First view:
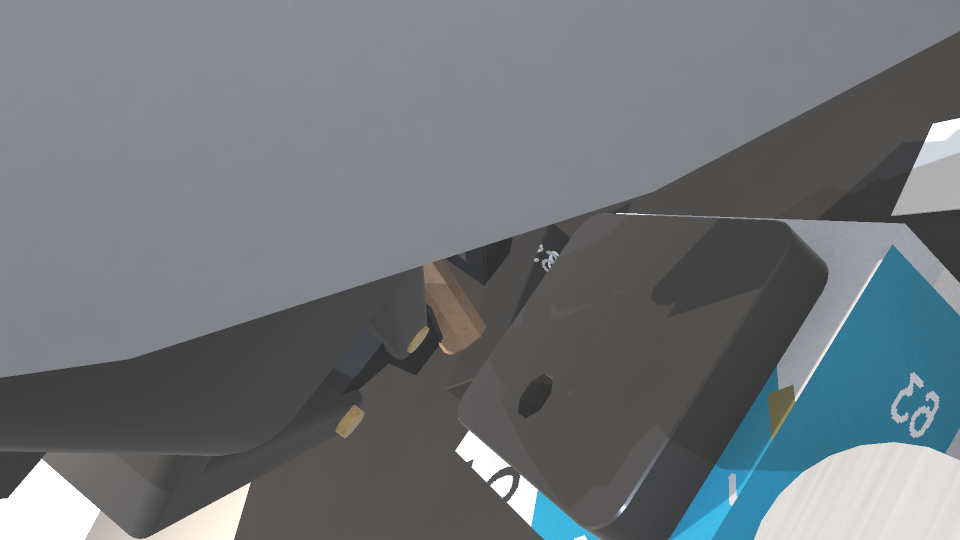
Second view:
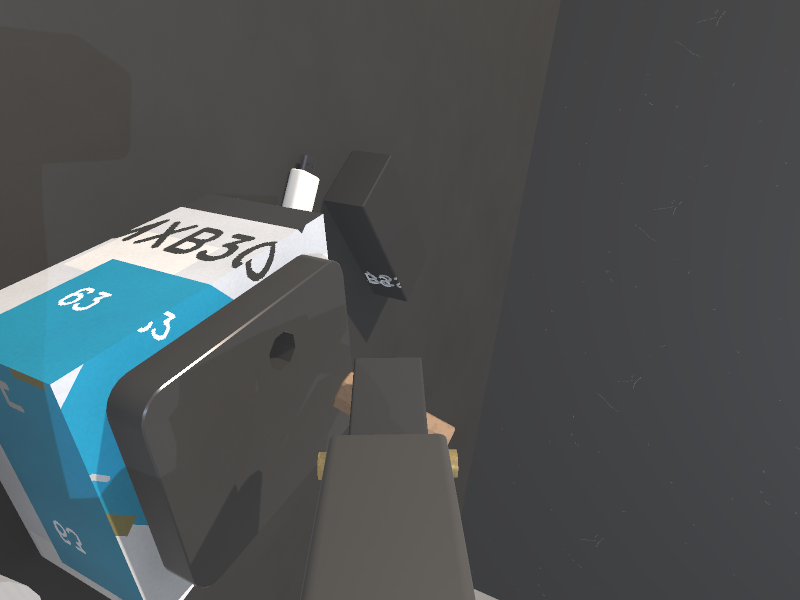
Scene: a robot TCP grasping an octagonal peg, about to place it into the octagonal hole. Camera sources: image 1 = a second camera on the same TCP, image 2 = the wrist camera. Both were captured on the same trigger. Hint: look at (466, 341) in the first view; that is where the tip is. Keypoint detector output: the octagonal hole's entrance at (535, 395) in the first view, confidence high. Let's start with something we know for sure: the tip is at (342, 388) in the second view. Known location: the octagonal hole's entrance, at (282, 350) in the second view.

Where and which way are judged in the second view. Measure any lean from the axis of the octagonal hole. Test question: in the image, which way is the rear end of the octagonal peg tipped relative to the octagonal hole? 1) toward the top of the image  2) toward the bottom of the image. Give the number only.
2

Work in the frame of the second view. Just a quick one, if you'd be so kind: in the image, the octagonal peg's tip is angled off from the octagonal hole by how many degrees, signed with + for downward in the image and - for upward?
-11°

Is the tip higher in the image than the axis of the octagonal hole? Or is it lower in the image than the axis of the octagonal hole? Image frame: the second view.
lower

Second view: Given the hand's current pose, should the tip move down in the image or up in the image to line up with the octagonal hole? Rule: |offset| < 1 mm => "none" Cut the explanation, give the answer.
up

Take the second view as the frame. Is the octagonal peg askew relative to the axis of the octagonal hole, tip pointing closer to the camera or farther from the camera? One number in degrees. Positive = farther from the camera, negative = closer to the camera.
-18

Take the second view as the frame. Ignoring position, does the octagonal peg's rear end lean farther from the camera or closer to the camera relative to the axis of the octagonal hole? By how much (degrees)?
18° farther

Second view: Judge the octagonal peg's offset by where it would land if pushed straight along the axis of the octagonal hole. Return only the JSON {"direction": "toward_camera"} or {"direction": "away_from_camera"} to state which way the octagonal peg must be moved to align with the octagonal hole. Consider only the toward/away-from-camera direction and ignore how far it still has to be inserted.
{"direction": "away_from_camera"}

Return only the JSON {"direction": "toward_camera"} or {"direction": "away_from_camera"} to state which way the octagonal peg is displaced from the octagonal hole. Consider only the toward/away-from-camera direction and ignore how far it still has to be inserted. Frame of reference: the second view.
{"direction": "toward_camera"}

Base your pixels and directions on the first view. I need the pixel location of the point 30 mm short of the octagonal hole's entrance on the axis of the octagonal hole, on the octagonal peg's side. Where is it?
(432, 321)

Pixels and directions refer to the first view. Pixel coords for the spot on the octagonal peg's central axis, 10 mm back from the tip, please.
(440, 301)

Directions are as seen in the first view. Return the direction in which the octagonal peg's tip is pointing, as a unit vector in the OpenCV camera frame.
[0.53, 0.83, 0.19]

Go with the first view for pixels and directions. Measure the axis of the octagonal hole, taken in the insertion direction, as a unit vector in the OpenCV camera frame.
[0.74, 0.58, 0.34]

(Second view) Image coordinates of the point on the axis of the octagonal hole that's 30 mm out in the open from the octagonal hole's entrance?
(376, 379)

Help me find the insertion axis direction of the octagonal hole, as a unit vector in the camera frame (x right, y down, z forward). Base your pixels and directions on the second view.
[-0.88, -0.21, 0.42]

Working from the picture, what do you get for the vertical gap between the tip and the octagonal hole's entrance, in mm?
23.7

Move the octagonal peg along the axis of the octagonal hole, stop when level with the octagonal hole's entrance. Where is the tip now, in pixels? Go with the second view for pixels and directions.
(268, 364)

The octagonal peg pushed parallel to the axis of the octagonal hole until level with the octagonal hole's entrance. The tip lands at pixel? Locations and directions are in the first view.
(548, 401)

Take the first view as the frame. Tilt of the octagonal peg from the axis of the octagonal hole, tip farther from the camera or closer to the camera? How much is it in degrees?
6° closer

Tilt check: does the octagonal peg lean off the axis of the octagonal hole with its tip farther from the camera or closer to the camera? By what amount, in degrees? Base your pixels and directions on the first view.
6° closer

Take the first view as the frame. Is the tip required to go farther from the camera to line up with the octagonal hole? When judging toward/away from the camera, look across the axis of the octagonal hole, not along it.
yes

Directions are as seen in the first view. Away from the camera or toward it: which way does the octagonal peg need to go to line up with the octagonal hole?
away
